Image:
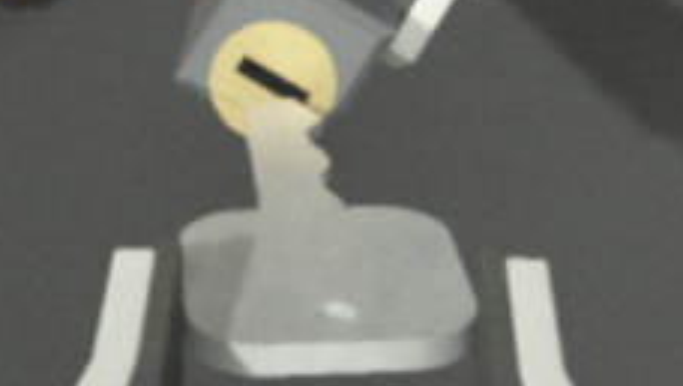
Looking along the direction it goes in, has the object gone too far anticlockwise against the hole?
Yes
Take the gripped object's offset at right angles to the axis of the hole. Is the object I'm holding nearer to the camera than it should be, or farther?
It's farther than it should be.
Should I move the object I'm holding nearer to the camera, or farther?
I should move it nearer.
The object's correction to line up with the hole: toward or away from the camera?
Toward
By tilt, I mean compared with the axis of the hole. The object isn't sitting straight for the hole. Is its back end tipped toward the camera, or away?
Away
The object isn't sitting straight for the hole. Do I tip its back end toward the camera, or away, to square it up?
Toward
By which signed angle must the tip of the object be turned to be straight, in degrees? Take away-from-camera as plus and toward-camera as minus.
+3°
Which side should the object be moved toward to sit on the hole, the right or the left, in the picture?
left
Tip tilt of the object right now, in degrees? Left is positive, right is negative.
+8°
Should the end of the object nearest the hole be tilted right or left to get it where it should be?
right
